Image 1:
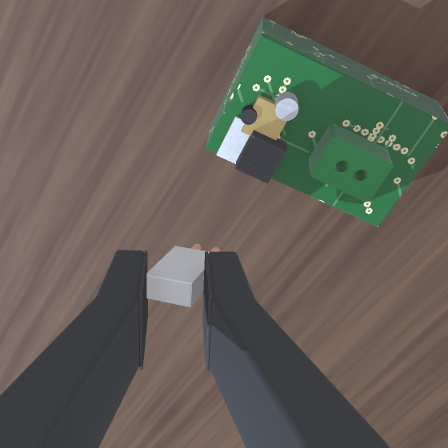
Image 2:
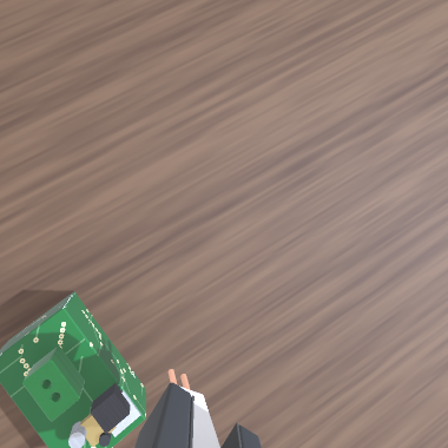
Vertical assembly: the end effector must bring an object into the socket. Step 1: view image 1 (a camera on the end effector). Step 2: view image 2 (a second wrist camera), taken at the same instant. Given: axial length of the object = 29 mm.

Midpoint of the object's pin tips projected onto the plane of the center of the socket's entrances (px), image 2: (176,372)

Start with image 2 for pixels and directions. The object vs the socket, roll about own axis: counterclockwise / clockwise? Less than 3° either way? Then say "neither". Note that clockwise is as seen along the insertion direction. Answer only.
Counterclockwise

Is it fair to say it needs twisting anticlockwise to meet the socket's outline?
No
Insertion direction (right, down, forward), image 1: [0.15, -0.57, 0.81]

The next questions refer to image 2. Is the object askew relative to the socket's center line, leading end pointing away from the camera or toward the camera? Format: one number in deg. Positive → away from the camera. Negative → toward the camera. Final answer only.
-14
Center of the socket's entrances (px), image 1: (351,171)
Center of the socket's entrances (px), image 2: (50,391)
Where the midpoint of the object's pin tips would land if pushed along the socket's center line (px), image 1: (206,246)
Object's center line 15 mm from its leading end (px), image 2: (188,416)
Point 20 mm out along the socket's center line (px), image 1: (360,210)

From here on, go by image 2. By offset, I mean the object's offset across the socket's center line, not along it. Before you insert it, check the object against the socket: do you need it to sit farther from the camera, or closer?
Farther

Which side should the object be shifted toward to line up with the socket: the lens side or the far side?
the far side
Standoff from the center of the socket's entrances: 1.0 mm
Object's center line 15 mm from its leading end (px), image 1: (187,269)
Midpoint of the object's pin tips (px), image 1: (206,248)
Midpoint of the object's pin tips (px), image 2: (177,373)

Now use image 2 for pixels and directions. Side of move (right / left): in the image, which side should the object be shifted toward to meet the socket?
Left

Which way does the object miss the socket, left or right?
right

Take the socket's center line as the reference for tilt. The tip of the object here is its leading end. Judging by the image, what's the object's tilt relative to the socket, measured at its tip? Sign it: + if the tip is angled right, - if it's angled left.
-9°

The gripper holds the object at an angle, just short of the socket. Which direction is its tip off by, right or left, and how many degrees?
Left, 9 degrees
